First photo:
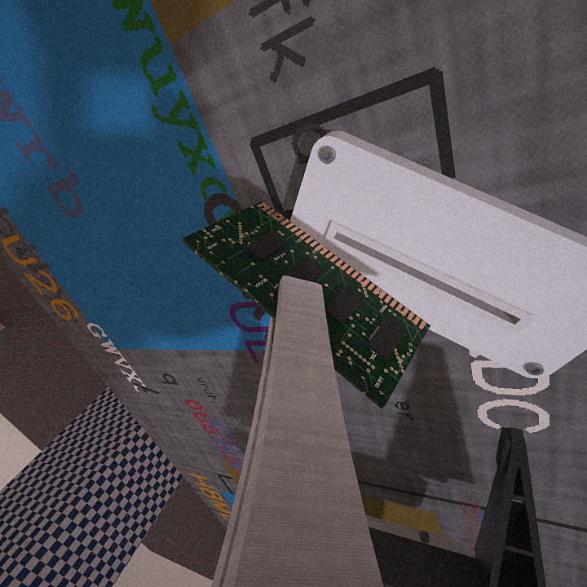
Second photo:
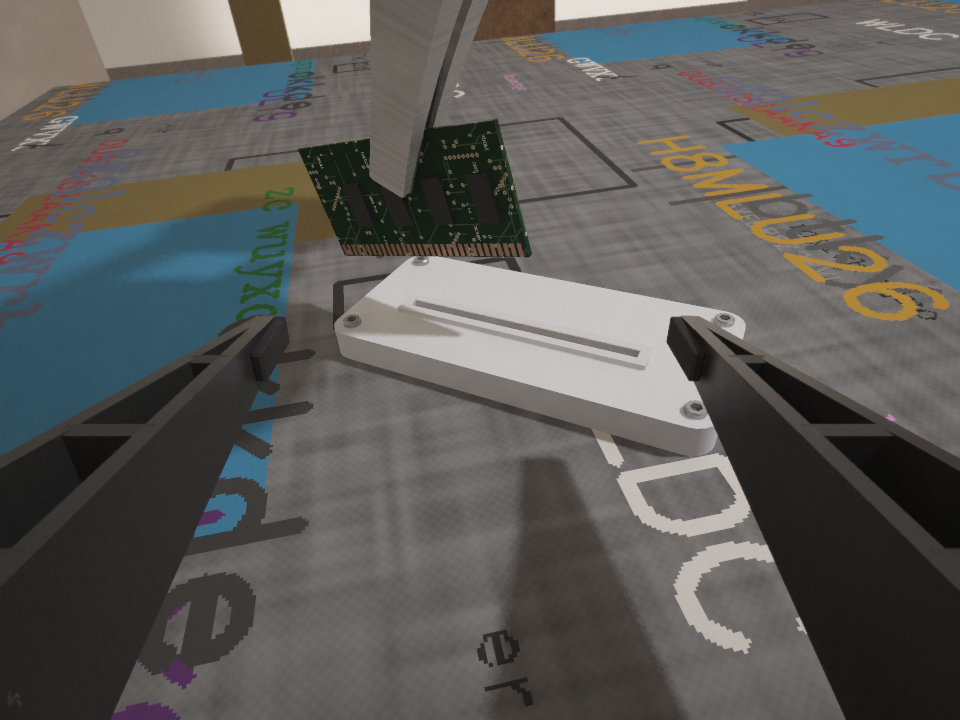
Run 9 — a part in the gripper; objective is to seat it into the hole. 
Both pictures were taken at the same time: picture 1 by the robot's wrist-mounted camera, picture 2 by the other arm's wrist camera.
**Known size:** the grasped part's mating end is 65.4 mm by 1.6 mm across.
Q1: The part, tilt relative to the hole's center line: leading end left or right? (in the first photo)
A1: Right
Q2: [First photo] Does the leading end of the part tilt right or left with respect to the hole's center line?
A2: Right
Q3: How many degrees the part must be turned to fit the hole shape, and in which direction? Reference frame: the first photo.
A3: 4° counterclockwise
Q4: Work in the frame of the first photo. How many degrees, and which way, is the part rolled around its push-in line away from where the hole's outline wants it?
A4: 4° clockwise.
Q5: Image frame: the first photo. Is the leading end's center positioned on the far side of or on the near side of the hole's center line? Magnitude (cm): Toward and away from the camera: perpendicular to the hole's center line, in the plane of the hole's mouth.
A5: 0.6 cm to the near side
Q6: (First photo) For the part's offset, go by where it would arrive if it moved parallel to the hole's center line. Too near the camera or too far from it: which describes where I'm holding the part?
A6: Too near the camera.
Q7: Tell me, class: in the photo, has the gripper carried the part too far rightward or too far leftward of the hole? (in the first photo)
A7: It has carried it too far leftward.
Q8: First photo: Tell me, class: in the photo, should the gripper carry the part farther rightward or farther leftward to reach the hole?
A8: It should carry it farther rightward.
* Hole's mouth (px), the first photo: (422, 277)
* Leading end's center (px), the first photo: (340, 260)
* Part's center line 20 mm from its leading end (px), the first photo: (304, 290)
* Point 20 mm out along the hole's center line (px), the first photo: (416, 312)
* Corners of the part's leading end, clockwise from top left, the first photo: (265, 202), (427, 322), (424, 325), (264, 206)
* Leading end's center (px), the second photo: (428, 255)
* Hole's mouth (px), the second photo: (516, 325)
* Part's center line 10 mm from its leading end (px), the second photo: (416, 222)
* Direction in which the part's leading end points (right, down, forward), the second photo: [0.28, 0.80, 0.53]
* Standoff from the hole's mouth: 1.6 cm
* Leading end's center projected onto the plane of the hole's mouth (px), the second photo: (434, 302)
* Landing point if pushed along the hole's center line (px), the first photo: (352, 238)
